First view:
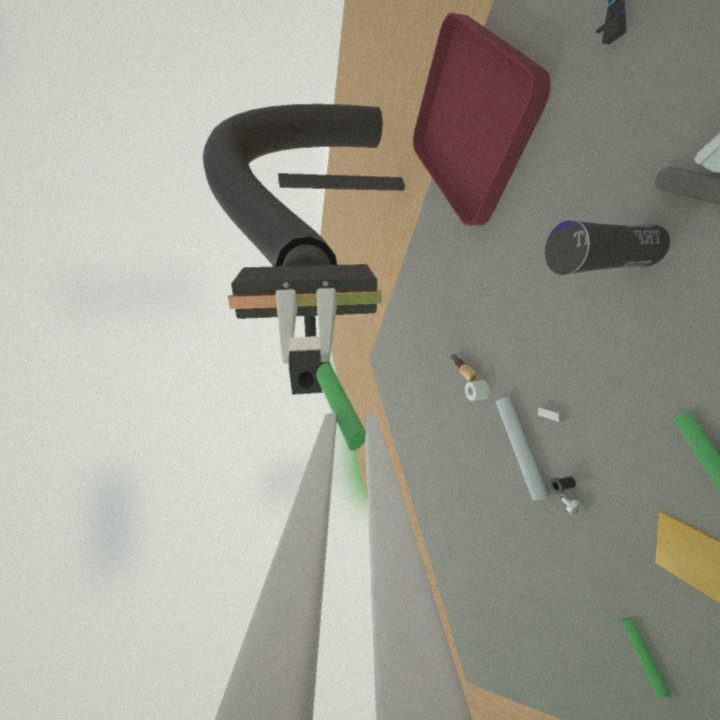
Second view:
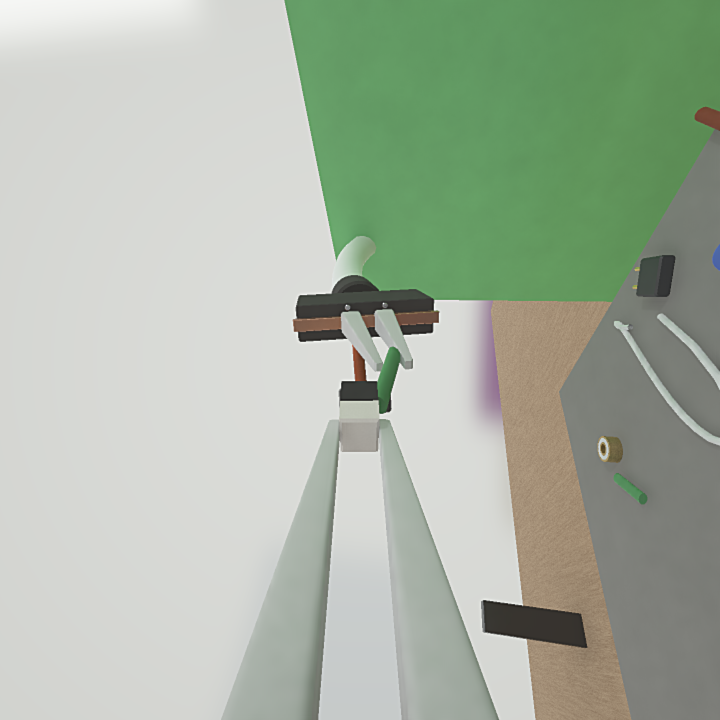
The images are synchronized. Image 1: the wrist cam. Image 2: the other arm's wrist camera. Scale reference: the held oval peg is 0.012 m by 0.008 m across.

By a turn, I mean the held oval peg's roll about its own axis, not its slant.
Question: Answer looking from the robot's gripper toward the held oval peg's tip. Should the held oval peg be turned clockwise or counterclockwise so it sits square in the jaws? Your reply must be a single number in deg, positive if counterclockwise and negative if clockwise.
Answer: 21

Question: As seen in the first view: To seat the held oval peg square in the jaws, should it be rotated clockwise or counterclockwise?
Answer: Counterclockwise

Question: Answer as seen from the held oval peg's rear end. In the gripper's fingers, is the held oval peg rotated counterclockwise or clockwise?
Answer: Clockwise
